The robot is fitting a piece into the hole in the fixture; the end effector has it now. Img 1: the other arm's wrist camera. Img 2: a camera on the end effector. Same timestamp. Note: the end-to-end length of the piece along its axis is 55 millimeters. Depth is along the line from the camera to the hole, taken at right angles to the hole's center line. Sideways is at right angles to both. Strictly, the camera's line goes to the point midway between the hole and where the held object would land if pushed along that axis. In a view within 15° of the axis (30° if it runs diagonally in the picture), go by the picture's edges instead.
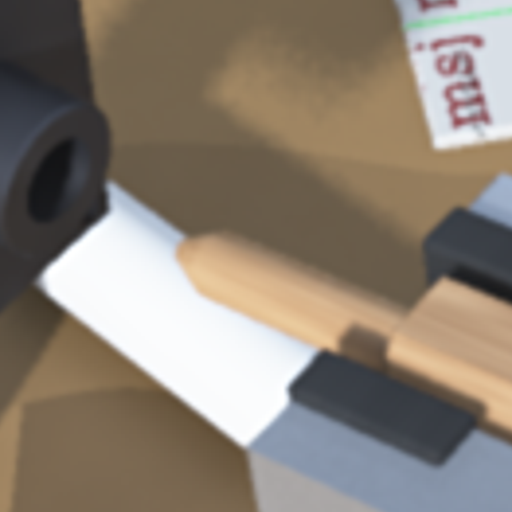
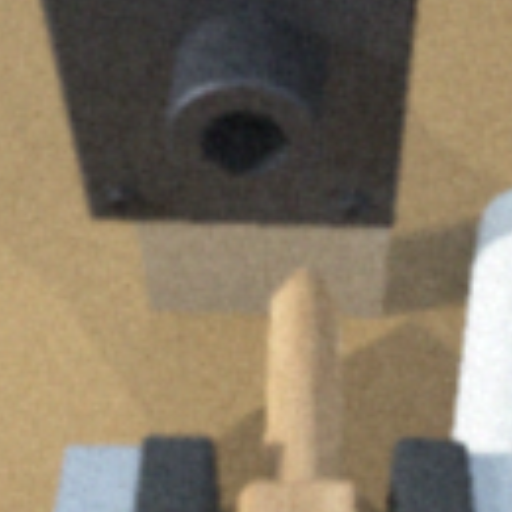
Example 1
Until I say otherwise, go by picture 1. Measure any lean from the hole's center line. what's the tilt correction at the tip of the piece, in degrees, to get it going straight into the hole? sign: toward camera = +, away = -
+2.6°
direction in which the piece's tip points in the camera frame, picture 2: [0.04, -0.77, 0.64]
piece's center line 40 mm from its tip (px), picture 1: (500, 389)
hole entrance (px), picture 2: (243, 144)
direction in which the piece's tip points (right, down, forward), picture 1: [-0.82, -0.26, 0.51]
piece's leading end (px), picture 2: (305, 277)
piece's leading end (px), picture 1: (182, 250)
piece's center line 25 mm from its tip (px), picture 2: (303, 469)
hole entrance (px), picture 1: (58, 180)
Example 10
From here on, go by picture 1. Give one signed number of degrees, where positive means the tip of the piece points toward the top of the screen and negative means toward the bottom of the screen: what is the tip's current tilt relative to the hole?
-3.9
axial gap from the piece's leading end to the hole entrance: 9.3 mm
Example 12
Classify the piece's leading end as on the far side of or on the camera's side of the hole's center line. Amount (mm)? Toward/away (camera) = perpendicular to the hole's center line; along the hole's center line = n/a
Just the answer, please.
far side, 12.8 mm
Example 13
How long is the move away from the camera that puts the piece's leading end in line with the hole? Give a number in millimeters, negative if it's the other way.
-12.8
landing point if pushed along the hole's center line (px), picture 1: (114, 213)
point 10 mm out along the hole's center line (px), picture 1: (133, 220)
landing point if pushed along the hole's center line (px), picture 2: (308, 214)
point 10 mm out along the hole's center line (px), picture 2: (236, 213)
